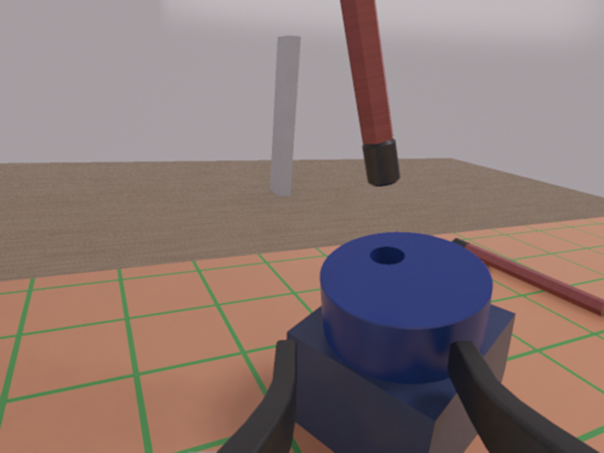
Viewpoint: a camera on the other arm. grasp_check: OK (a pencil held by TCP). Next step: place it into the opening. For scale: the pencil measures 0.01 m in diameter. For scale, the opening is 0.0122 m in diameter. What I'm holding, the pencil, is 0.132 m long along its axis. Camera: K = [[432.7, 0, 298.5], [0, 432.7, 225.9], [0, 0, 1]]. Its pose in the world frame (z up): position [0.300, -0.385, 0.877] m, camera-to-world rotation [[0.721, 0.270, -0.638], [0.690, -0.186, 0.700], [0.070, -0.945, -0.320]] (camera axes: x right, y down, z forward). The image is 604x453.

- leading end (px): (384, 182)
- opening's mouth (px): (387, 255)
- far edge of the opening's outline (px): (387, 246)
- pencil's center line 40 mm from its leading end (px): (364, 42)
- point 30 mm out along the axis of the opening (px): (388, 175)
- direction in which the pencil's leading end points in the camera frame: [0.21, 0.91, 0.36]
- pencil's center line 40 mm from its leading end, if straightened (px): (385, 40)
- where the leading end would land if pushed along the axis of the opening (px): (383, 265)

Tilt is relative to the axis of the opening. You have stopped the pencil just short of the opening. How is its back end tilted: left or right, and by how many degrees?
Left, 8.4°

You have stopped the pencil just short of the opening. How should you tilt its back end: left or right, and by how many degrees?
Right, 8.4°

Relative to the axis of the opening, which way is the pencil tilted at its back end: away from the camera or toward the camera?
away

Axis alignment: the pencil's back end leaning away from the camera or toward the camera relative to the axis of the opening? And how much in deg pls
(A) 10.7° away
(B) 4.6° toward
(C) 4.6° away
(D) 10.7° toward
C

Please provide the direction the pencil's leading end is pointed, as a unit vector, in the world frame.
[0.17, 0.23, -0.96]

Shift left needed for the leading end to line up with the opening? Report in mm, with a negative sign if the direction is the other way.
-1

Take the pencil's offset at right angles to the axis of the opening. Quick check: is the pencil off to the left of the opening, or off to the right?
It's off to the left.

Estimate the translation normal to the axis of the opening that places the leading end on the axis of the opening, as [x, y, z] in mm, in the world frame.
[-2.7, 6.1, 1.4]

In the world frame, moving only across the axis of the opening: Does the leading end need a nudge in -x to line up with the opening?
yes

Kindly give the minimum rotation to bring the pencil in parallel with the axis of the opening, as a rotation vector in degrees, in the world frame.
[-1, 9, 2]

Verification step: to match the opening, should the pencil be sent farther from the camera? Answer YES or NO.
YES

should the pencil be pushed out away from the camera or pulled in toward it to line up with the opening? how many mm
pushed out away from the camera, 7 mm
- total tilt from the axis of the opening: 9.5°
